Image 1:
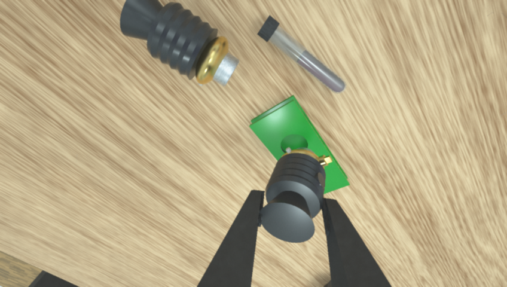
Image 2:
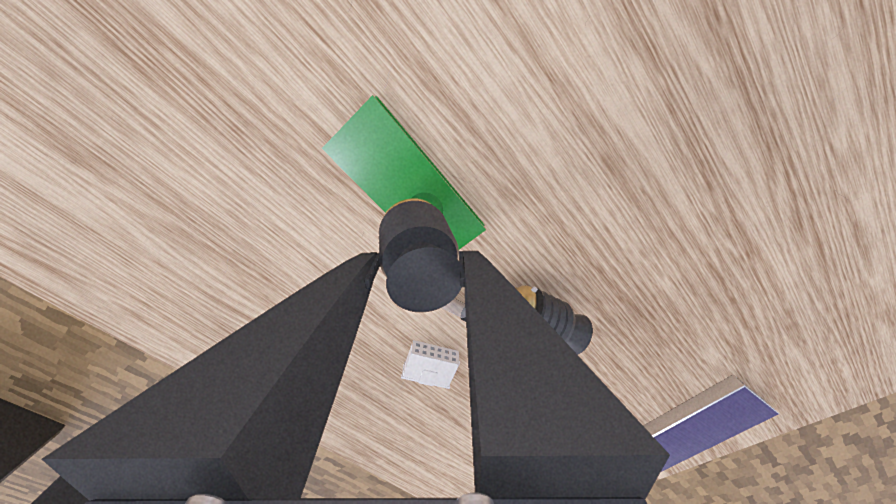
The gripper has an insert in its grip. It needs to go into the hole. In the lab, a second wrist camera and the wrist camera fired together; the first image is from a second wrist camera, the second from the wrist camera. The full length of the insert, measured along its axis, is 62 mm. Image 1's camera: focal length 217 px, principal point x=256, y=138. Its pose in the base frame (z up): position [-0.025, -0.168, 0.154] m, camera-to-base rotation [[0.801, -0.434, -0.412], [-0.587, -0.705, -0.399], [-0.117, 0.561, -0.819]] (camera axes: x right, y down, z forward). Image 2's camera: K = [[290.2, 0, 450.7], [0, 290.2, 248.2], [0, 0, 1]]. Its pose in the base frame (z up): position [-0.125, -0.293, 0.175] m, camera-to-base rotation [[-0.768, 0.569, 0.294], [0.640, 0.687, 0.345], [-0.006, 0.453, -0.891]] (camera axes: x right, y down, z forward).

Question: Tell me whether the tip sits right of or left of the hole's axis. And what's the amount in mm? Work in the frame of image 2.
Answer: left, 6.8 mm
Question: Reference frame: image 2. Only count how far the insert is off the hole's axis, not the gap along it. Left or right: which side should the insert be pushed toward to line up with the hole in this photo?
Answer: right
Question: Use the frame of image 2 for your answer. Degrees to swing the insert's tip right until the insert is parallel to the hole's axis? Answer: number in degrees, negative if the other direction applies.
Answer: +13
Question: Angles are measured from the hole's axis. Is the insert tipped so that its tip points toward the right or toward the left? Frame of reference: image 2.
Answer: Its tip points toward the left.
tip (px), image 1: x=303, y=157
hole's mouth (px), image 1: x=294, y=145
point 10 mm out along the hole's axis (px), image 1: x=294, y=153
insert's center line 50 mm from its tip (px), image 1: x=290, y=207
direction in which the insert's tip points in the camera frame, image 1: [0.33, -0.49, 0.81]
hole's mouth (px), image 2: x=425, y=210
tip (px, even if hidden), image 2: x=410, y=217
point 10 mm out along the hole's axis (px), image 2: x=423, y=216
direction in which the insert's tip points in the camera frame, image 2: [-0.21, -0.48, 0.85]
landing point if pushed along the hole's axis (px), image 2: x=413, y=209
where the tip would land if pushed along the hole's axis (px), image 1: x=302, y=146
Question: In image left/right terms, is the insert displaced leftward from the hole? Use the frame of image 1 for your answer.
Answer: No
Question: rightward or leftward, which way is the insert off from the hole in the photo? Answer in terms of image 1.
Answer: rightward
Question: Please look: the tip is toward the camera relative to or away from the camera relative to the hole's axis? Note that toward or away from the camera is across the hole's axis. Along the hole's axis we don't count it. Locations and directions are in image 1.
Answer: away
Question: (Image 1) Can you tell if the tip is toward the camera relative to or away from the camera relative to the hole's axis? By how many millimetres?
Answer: away, 2.0 mm
